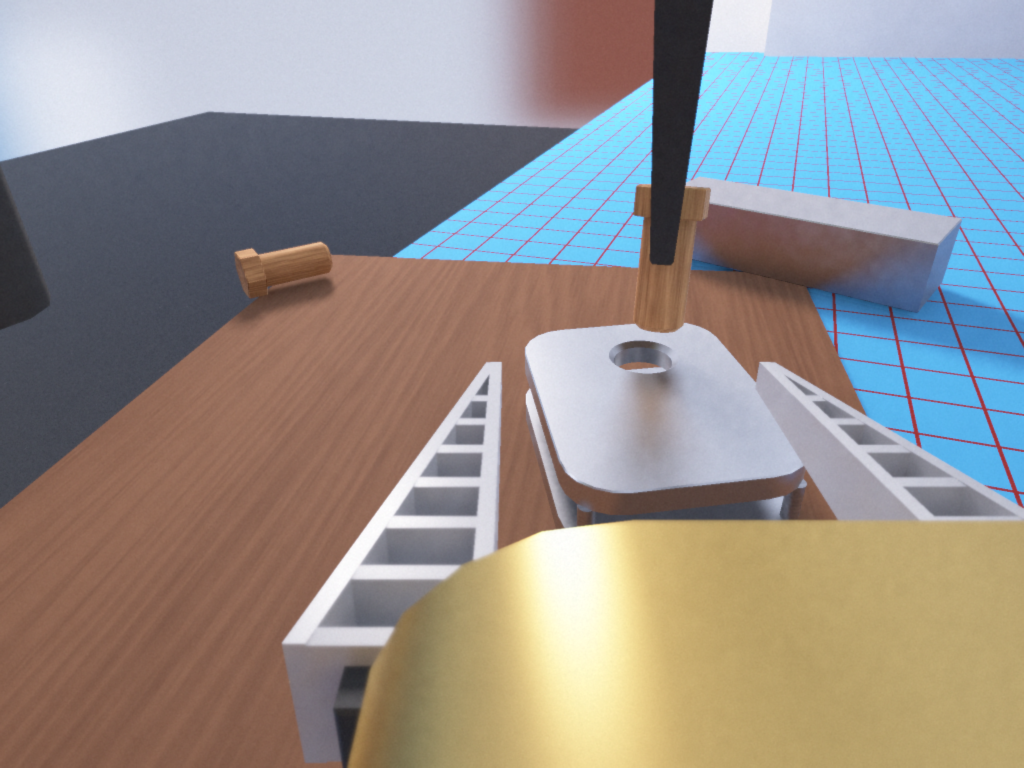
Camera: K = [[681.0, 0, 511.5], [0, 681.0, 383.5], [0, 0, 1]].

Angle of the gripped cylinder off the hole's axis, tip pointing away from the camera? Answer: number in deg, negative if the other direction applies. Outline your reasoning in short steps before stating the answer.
If it were straight, the gripped cylinder would be seen about 64° from end-on
It's seen about 77° from end-on
Its rear end leans 77 - 64 = 13° farther from the camera, so its tip points closer to the camera
=> -13

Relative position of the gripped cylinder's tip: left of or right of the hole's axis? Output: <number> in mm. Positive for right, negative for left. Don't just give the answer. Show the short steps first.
Tip at (657, 328), hole at (643, 356)
Gap along the axis ≈ 9.1 mm
Pushed straight in, it lands at (655, 351)
Its miss has a component of 11.4 px right
Scale that way ≈ 2.94 px/mm
Offset = 11.4 / 2.94 = 3.9 mm
=> 3.9

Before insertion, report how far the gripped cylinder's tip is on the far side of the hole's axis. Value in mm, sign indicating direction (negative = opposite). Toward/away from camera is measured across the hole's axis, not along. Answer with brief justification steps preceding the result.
Tip at (657, 328), hole at (643, 356)
Gap along the axis ≈ 9.1 mm
Pushed straight in, it lands at (655, 351)
Its miss has a component of 5.6 px farther from the camera
Scale that way ≈ 1.36 px/mm
Offset = 5.6 / 1.36 = 4.1 mm
=> 4.1
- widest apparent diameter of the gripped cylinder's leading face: 39 px
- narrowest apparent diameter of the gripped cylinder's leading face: 9 px
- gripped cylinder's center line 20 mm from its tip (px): (664, 269)
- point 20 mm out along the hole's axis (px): (647, 303)
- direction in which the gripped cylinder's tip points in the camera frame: [-0.05, 0.95, 0.32]
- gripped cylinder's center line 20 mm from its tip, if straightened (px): (662, 273)
